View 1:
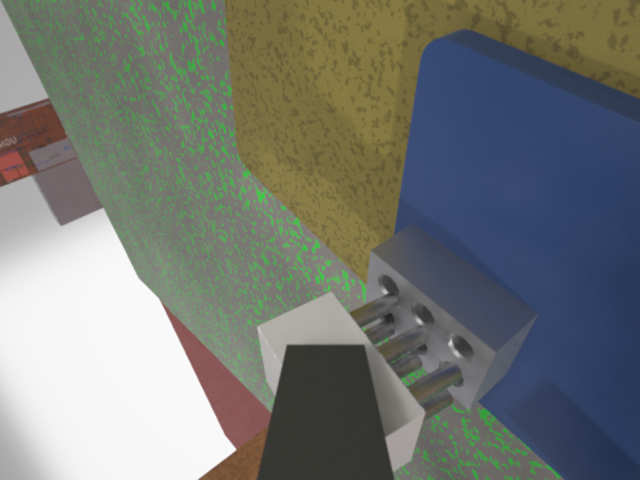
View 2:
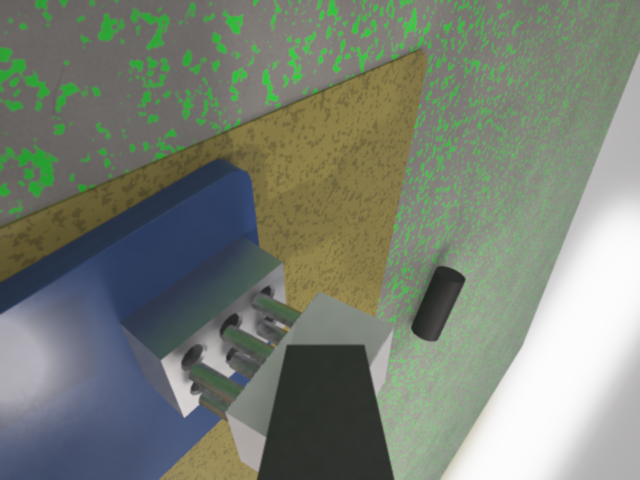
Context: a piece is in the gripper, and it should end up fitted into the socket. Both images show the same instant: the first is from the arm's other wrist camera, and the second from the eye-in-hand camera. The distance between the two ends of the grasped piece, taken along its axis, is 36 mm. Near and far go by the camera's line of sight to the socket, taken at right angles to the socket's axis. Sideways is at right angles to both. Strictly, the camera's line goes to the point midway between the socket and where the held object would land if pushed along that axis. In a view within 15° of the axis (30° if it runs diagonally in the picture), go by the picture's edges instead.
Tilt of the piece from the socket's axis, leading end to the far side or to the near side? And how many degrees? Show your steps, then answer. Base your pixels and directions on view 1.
Leading end at [419, 346]
10 mm back along its center line: [388, 364]
If it were straight, that would be at [392, 369]
The difference has a component of 1.0 px to the far side
At about 1.71 px/mm, that's 1.0 / 1.71 = 0.6 mm
Its tail end leans asin(0.6 / 10) = 3° that way, so its leading end points to the near side
Final answer: near side, 3°

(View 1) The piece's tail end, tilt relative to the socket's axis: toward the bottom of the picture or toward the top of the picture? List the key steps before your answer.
Leading end at [419, 346]
10 mm back along its center line: [388, 364]
If it were straight, that would be at [392, 369]
The difference has a component of 6.2 px toward the top of the picture
At about 4.19 px/mm, that's 6.2 / 4.19 = 1.5 mm
Its tail end leans asin(1.5 / 10) = 9° that way, so its leading end points toward the bottom of the picture
Final answer: up
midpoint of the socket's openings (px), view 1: [419, 329]
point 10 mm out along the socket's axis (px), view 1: [392, 351]
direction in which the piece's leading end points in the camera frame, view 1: [0.86, -0.37, 0.36]
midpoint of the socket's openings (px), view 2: [234, 339]
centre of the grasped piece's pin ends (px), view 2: [231, 347]
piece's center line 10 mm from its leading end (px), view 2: [263, 364]
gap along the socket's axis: 2.5 mm
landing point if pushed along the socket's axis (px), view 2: [224, 341]
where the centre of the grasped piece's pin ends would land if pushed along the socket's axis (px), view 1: [426, 341]

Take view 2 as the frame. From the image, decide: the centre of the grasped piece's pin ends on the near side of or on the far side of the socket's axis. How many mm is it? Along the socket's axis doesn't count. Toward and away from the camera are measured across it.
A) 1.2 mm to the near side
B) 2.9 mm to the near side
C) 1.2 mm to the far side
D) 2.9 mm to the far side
B

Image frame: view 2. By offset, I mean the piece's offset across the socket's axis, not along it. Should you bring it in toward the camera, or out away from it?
Out away from it
